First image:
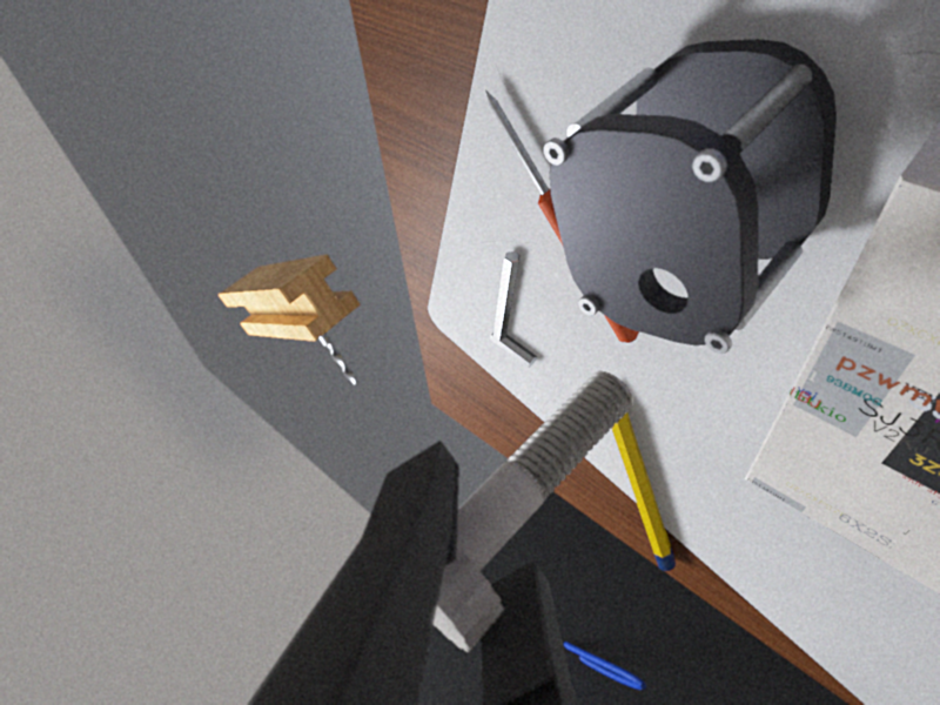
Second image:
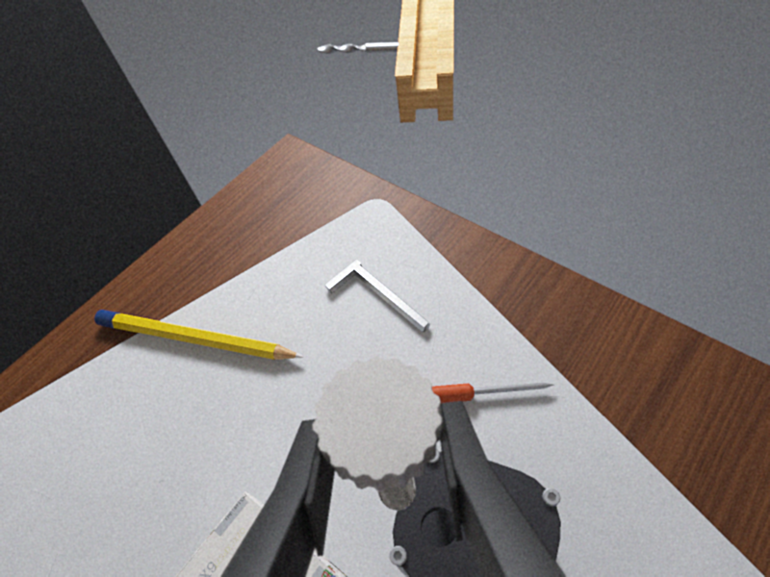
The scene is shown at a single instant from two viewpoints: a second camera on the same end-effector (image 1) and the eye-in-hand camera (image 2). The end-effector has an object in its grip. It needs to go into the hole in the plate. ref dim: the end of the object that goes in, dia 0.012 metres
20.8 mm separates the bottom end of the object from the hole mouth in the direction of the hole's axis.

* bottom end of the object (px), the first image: (613, 389)
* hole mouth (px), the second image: (439, 526)
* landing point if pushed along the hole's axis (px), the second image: (402, 505)
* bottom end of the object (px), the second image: (397, 491)
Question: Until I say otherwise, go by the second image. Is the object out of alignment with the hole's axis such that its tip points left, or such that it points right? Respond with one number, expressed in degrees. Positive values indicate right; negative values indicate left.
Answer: -1
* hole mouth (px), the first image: (662, 291)
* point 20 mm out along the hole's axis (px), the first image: (614, 344)
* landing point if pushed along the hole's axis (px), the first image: (660, 335)
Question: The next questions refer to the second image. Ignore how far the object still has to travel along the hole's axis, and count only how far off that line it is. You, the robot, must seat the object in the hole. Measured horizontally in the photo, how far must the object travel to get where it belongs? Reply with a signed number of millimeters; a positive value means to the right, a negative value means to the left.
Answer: +13 mm
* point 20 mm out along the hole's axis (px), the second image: (437, 515)
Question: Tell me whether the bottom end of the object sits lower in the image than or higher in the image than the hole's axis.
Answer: higher
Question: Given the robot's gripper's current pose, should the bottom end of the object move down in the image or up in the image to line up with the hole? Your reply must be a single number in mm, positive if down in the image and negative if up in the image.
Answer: 7
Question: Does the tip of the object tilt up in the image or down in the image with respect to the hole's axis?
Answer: down
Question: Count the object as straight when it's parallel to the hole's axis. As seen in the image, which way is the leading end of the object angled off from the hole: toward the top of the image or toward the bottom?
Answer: bottom
